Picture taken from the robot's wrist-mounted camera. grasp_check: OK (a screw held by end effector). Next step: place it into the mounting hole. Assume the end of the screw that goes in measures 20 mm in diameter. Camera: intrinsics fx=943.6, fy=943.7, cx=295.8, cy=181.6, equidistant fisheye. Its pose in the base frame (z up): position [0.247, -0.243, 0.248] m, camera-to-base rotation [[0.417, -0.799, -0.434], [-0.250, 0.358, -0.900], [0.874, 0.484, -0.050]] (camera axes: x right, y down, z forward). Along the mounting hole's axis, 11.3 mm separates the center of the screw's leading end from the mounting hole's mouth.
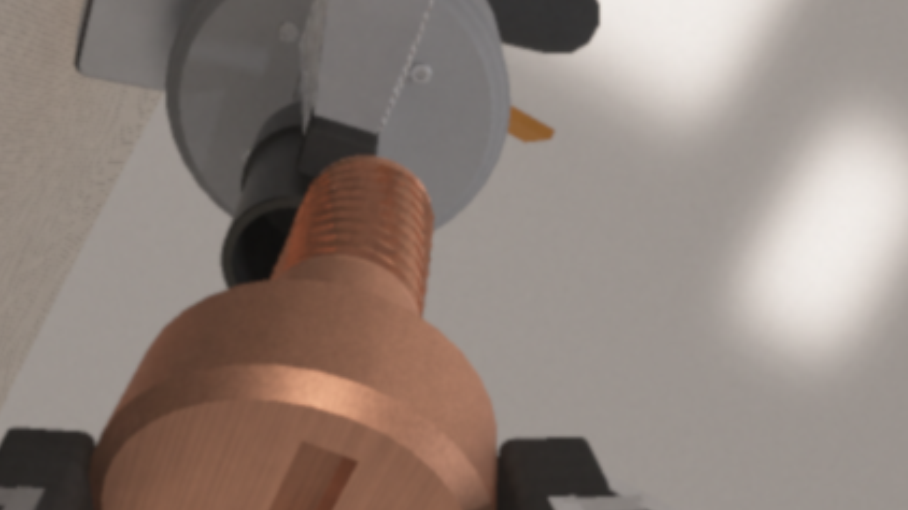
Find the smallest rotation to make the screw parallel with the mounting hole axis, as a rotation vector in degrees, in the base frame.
[3, 1, -7]
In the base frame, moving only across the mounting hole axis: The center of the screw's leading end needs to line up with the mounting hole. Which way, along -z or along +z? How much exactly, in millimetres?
-z, 4.8 mm
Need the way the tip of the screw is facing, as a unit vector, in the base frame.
[0.02, -1.00, -0.09]
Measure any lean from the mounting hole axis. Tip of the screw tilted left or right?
Right
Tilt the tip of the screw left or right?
Left
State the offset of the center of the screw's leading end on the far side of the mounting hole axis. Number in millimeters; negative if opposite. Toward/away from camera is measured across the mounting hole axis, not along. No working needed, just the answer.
-15.0
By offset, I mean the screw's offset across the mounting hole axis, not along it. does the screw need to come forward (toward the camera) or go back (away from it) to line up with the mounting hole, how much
back, 15.0 mm
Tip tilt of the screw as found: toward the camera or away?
As found, the tip is tilted 6° toward the camera.
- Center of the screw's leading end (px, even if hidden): (368, 213)
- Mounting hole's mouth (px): (292, 265)
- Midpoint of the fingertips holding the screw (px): (296, 491)
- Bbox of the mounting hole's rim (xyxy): [231, 207, 354, 319]
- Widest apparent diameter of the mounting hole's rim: 124 px
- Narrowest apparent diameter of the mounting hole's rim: 112 px
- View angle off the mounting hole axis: 25°
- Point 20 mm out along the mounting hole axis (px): (282, 320)
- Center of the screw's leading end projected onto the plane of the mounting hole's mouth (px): (369, 188)
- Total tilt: 8°
